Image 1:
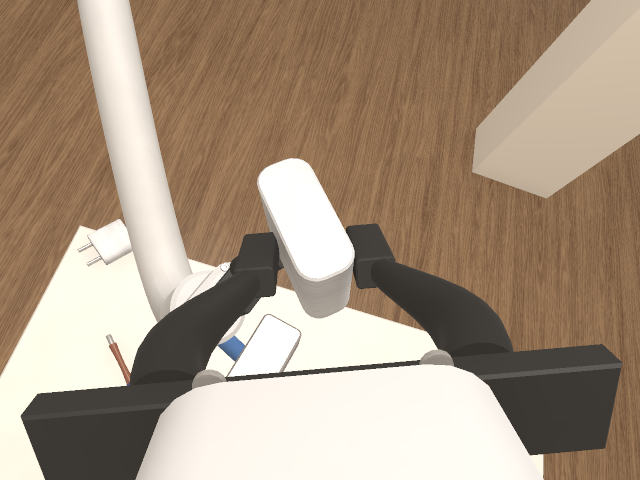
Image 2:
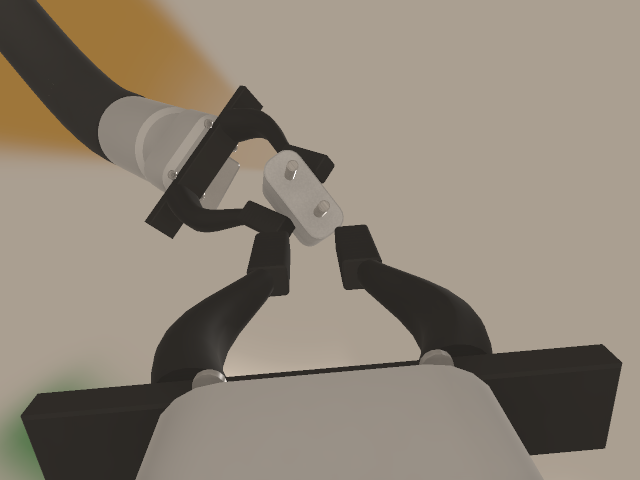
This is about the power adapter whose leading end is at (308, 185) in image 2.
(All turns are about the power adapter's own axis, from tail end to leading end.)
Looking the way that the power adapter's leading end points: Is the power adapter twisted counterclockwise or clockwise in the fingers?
Counterclockwise

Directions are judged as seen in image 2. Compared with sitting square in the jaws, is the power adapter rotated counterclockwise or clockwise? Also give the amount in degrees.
Clockwise, 20 deg

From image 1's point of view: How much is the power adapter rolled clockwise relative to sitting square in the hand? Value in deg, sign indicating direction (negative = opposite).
-20

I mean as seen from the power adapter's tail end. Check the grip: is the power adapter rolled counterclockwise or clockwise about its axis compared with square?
Counterclockwise
